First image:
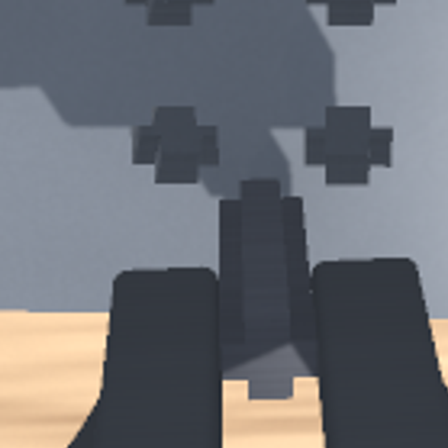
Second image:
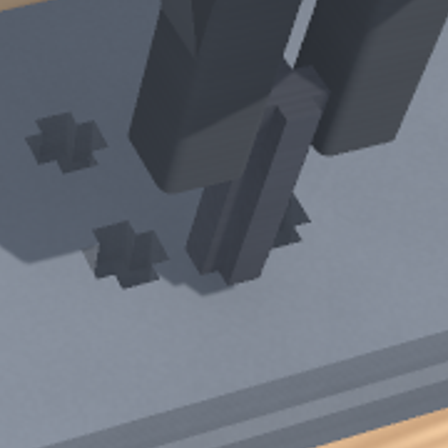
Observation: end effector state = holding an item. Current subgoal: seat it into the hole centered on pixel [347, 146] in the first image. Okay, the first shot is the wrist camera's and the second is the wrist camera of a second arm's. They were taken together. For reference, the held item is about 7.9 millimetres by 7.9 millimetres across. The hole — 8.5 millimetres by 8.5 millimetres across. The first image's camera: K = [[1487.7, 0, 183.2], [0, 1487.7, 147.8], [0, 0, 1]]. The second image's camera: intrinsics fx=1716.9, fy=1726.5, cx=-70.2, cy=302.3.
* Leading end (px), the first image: [261, 215]
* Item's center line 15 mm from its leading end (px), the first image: [266, 299]
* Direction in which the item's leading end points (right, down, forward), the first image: [0.02, -0.45, 0.89]
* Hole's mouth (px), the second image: [267, 216]
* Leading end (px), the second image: [226, 253]
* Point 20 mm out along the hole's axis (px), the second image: [304, 86]
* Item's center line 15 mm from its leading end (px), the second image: [260, 154]
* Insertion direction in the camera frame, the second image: [-0.02, 0.60, 0.80]
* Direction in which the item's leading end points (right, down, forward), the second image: [-0.09, 0.62, 0.78]
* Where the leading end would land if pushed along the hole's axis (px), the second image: [220, 274]
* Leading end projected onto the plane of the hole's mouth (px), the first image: [263, 197]
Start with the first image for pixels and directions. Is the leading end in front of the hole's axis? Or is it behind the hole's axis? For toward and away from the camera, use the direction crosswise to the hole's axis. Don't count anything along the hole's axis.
Behind
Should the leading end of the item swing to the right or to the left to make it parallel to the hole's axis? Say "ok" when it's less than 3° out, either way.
Right
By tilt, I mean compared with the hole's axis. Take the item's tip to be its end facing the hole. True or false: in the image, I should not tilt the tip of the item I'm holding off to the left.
True
